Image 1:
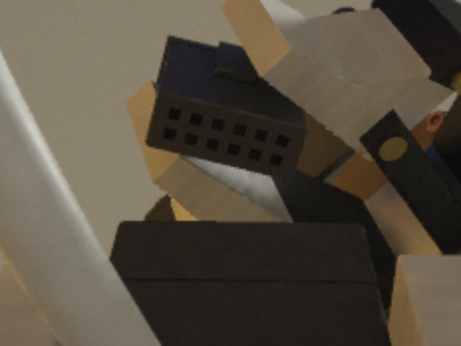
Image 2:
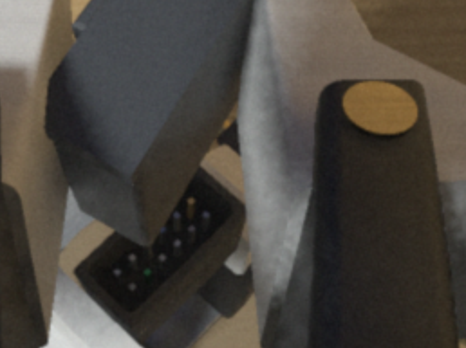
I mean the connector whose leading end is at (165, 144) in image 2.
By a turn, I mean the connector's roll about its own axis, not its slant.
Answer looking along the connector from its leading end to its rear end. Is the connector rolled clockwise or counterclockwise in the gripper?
counterclockwise
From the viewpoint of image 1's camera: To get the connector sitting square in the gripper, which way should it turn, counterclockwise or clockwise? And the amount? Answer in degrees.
clockwise, 29°
